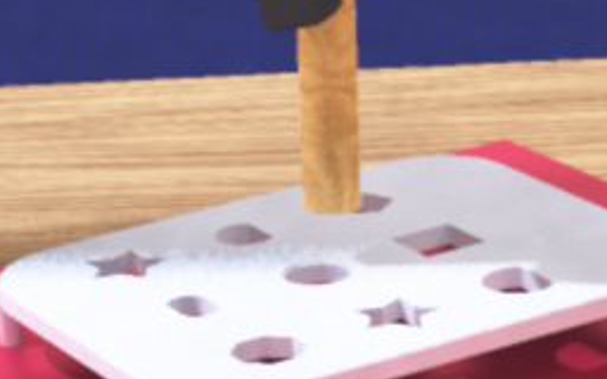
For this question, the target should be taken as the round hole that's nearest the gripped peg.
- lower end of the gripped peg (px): (332, 205)
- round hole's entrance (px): (317, 272)
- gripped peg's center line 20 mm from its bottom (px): (329, 109)
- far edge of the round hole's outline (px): (316, 261)
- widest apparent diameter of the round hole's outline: 65 px
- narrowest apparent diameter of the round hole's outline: 23 px
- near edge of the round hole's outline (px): (318, 284)
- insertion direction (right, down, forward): [0.09, 0.97, 0.22]
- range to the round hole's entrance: 67.3 cm
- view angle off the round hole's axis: 70 degrees
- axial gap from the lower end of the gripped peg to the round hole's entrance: 11 mm
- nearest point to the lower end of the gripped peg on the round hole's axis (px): (313, 220)
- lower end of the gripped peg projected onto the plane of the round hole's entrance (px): (336, 257)
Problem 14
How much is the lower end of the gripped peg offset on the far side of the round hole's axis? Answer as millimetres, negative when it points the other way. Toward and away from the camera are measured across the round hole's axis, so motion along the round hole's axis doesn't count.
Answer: 8
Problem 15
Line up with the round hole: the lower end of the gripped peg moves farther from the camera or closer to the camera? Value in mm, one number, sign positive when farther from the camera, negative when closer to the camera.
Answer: -8
